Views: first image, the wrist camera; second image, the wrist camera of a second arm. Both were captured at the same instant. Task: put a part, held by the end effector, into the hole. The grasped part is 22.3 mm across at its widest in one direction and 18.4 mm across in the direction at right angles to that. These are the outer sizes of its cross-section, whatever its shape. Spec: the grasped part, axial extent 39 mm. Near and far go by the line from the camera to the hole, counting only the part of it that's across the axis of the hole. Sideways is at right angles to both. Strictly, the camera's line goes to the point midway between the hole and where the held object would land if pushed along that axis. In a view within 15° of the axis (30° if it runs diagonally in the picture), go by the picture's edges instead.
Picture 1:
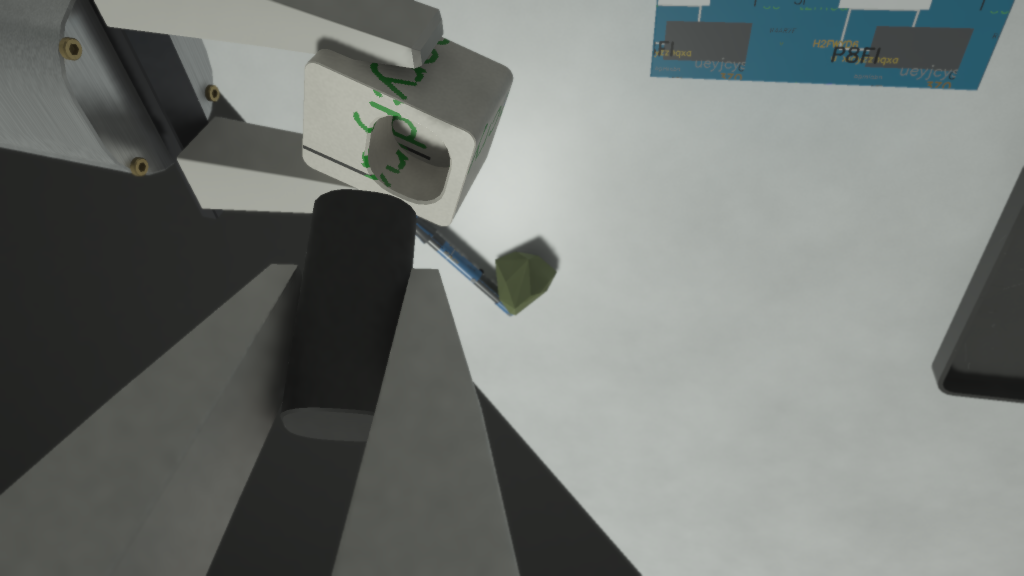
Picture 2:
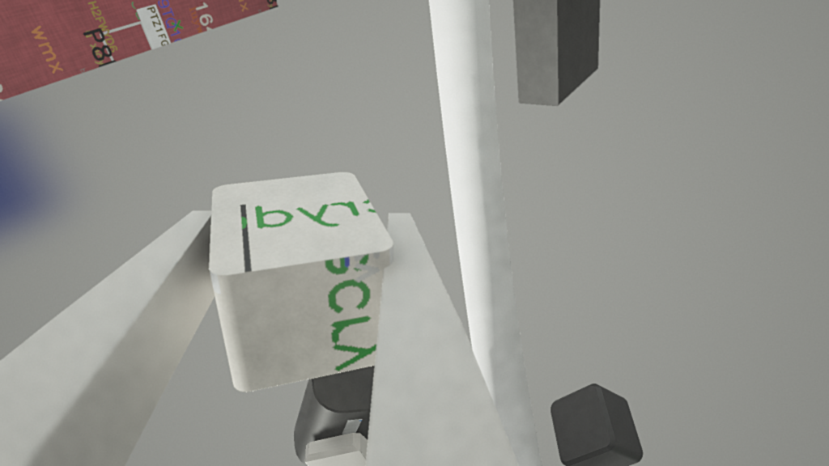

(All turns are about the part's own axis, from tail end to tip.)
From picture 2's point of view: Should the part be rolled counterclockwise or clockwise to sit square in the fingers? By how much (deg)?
Clockwise, 9.8 deg
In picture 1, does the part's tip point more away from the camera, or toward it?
Away
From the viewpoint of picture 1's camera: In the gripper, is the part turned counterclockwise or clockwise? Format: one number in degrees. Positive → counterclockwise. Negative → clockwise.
-9.8
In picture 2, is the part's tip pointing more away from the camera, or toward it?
Toward
